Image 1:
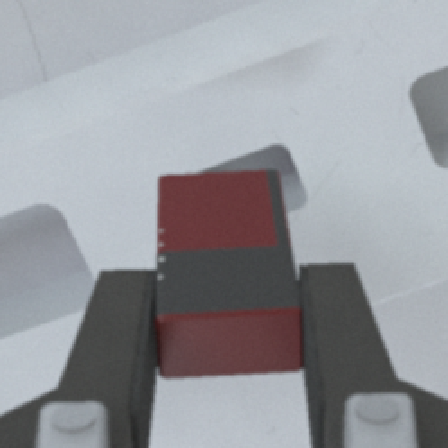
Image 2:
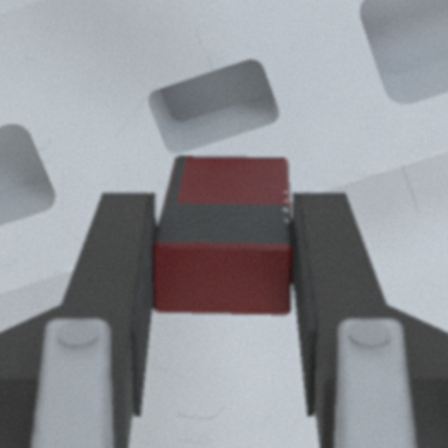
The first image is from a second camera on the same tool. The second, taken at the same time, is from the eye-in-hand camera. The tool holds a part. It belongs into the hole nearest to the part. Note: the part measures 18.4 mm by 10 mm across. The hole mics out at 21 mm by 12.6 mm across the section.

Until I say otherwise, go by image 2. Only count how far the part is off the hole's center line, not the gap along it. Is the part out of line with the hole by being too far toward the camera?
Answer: No

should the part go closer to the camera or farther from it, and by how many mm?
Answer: closer to the camera, 6.9 mm

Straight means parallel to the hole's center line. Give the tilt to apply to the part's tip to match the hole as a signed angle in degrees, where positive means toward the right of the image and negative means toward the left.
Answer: -2.0°

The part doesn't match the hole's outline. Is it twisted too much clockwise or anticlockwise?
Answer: clockwise

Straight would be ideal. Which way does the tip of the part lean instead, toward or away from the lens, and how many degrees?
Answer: Away from the lens, 5.2°

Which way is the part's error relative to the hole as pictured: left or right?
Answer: Right

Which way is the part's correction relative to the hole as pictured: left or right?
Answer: Left
